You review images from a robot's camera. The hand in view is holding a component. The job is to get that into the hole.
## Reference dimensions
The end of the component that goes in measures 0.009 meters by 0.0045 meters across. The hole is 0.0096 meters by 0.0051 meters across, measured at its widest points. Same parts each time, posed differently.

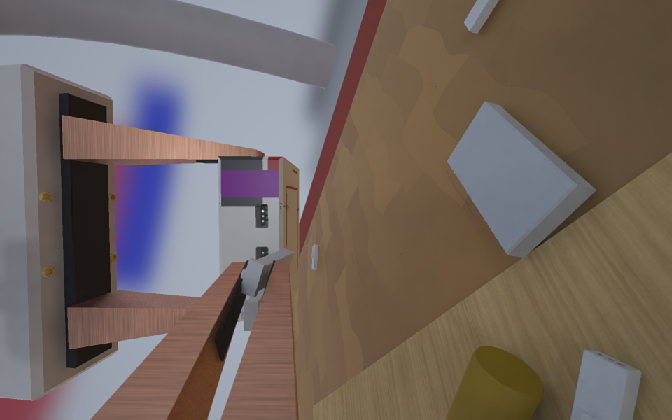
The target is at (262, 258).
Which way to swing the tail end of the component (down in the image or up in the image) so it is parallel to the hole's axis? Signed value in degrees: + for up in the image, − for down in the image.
0

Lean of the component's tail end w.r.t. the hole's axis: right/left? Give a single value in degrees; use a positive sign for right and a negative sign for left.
-12

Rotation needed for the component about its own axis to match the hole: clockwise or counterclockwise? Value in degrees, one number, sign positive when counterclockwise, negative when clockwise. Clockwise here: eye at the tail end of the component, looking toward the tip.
18

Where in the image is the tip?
(286, 260)

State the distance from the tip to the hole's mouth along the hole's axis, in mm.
4.7 mm

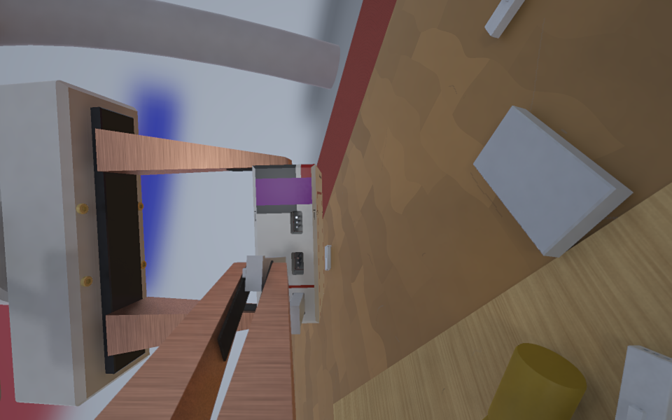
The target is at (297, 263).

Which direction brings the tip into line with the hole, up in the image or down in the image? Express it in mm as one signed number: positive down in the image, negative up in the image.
0.2

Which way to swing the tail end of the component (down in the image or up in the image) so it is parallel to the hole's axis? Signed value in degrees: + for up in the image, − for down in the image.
-10

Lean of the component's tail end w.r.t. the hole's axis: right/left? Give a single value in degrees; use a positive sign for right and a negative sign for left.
-5

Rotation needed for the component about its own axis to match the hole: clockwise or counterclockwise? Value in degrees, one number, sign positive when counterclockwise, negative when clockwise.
2

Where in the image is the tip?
(280, 267)

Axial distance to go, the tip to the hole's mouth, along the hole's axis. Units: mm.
Can't tell exactly from nearly end-on: roughly 4 to 18 mm. A side view would help.

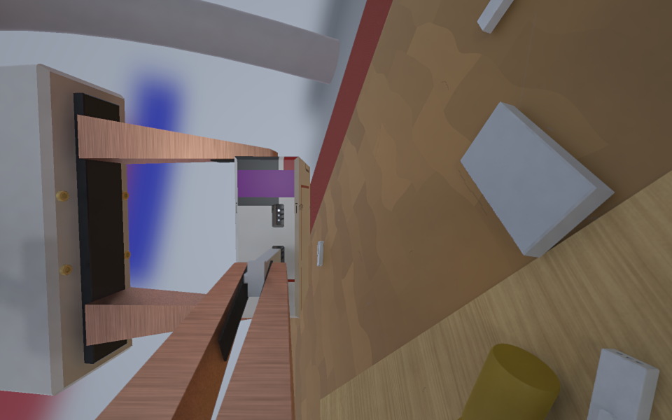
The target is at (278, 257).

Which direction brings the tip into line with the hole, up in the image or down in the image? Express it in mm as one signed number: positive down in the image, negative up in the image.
0.2

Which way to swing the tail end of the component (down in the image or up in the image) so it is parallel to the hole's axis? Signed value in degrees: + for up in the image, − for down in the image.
-1

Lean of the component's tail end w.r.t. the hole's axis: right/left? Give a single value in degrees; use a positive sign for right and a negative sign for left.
0

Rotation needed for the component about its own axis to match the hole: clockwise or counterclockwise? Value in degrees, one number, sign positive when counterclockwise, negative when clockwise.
0

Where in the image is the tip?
(275, 260)

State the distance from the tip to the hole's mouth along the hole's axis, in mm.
6.4 mm
